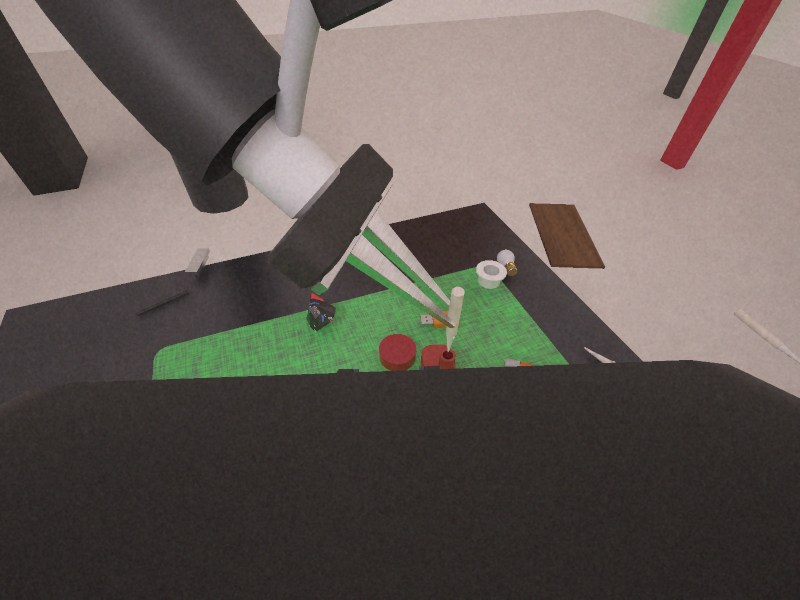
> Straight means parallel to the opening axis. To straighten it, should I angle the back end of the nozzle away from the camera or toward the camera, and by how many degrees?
Away from the camera, 6 degrees
